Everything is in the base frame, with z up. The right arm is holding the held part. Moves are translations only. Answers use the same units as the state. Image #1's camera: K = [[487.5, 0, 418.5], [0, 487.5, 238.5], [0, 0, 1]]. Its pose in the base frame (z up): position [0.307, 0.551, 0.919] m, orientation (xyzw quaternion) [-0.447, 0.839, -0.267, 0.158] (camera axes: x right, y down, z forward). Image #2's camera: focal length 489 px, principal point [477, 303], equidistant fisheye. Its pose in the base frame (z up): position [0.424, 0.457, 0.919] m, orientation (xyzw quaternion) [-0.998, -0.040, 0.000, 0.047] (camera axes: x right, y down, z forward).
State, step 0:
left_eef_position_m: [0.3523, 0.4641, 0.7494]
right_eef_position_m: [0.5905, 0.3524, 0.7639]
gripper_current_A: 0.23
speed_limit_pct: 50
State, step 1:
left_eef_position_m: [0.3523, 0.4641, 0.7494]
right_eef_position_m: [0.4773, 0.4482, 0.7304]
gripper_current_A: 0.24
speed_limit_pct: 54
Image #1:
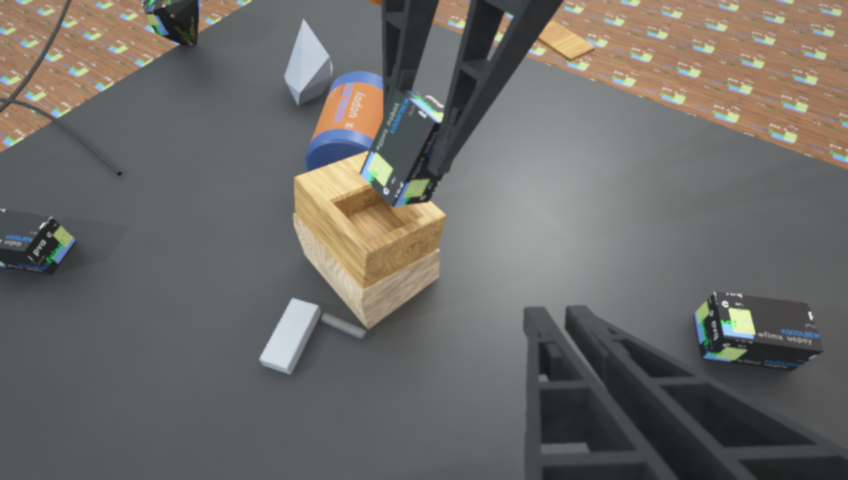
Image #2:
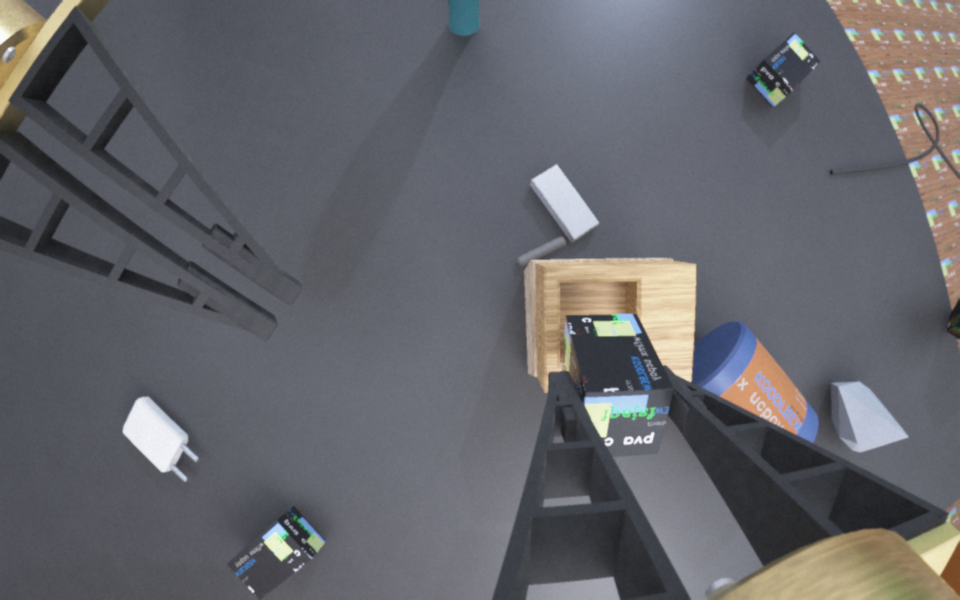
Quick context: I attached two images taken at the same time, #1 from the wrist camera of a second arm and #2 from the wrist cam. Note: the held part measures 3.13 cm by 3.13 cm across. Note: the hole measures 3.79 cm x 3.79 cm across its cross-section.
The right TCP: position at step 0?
[0.5905, 0.3524, 0.7639]
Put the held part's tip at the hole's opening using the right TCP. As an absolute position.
[0.4808, 0.4594, 0.7166]
